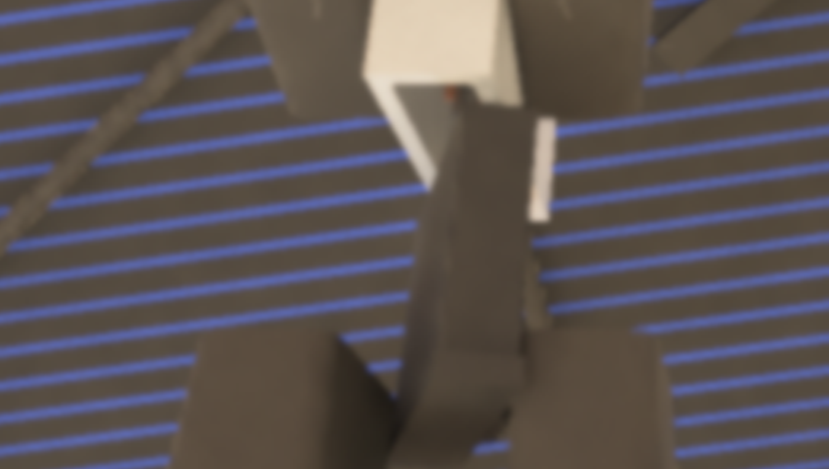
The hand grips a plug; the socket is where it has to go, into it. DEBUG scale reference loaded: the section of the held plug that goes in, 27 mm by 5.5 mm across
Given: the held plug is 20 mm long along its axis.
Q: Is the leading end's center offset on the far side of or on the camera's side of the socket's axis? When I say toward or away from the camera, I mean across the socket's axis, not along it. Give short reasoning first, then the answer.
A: Leading end at (473, 168), socket at (465, 154)
Gap along the axis ≈ 2.0 mm
Pushed straight in, it lands at (476, 145)
Its miss has a component of 10.0 px towards the camera
Scale that way ≈ 4.67 px/mm
Offset = 10.0 / 4.67 = 2.1 mm
Answer: camera's side
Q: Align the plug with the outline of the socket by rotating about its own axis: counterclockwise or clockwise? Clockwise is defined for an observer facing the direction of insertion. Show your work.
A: Across its leading end, its midline runs from (438, 163) to (508, 172)
Matched to the socket, that would run from (438, 168) to (508, 168)
So it's rolled about 19° clockwise
Answer: counterclockwise
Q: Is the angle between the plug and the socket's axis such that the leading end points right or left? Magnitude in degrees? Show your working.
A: Leading end at (473, 168)
20 mm back along its center line: (446, 425)
If it were straight, that would be at (446, 425)
The difference has a component of 0.0 px left
At about 13.96 px/mm, that's 0.0 / 13.96 = 0.0 mm
Its rear end leans asin(0.0 / 20) = 0° that way
Answer: 0°
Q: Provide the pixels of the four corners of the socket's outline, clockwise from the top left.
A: (388, 82), (473, 82), (528, 213), (458, 213)
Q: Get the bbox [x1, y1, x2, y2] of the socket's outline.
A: [388, 82, 528, 213]
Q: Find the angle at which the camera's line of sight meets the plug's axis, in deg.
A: 69°
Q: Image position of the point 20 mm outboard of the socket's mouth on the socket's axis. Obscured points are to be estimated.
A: (438, 404)
